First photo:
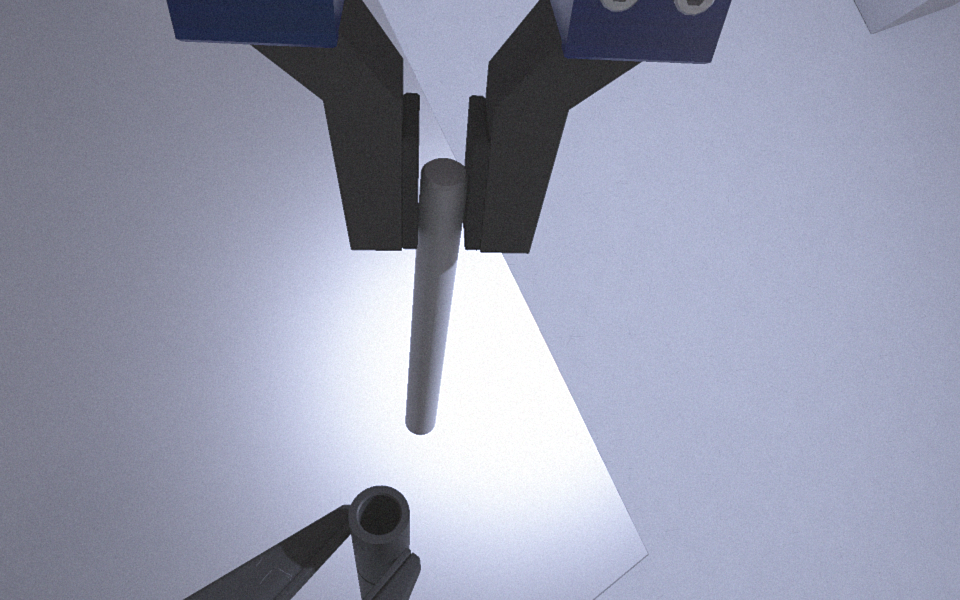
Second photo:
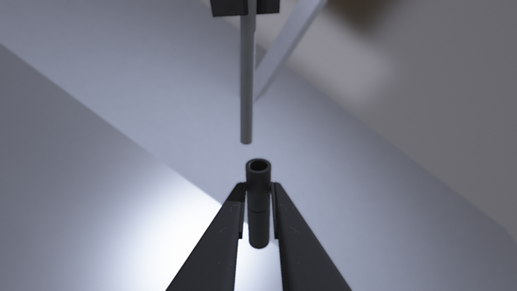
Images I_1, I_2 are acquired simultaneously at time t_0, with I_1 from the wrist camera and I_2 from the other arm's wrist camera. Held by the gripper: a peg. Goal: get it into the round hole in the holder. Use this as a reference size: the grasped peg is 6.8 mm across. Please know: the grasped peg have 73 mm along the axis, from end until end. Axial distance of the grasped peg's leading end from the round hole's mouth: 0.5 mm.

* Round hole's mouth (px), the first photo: [379, 513]
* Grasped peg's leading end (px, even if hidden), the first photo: [420, 422]
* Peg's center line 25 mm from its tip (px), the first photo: [426, 359]
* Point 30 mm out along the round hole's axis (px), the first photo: [373, 441]
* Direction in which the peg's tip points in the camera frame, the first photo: [-0.11, 0.62, 0.78]
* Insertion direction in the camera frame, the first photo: [-0.07, 0.64, 0.76]
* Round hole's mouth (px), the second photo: [258, 165]
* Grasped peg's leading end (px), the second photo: [246, 142]
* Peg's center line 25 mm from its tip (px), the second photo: [246, 97]
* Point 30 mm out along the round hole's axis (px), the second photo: [257, 104]
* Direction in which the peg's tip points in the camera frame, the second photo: [-0.04, 0.86, 0.51]
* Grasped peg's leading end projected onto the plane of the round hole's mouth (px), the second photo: [246, 142]
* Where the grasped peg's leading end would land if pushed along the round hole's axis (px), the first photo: [420, 423]

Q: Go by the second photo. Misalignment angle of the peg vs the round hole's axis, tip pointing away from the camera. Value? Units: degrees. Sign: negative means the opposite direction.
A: 0

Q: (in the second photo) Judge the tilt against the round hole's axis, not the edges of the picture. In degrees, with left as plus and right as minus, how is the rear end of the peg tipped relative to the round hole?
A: -2°

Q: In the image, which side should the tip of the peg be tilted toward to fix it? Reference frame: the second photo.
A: Right

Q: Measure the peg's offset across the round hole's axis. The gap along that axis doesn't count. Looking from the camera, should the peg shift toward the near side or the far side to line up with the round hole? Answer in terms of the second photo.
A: Near side

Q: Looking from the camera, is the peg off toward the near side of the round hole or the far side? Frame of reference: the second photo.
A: Far side

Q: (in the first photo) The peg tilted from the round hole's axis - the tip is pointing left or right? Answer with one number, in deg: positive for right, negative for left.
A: -2

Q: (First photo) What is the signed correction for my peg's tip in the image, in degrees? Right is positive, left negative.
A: 2°
